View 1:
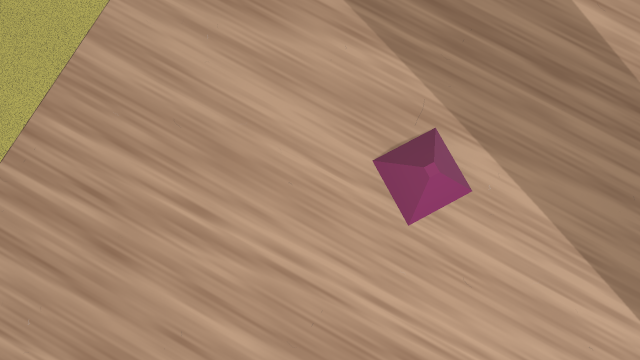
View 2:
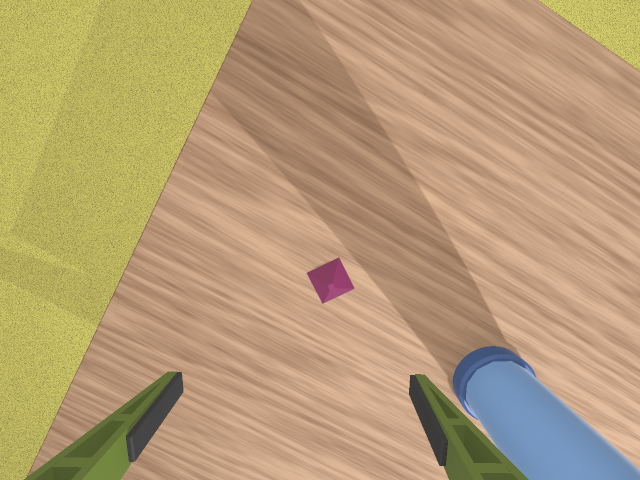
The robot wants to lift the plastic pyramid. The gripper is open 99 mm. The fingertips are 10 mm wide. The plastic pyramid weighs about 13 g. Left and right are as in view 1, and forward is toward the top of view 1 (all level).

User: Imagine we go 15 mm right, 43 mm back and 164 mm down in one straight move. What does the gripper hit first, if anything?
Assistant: Nothing
